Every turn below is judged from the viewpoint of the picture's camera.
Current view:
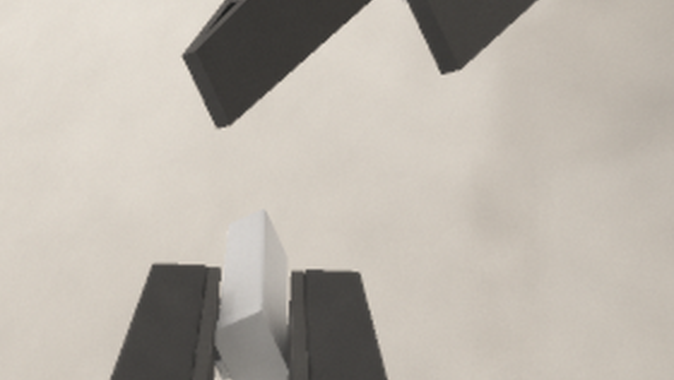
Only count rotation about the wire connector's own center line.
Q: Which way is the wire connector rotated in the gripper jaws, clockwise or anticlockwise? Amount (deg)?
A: anticlockwise, 27 degrees
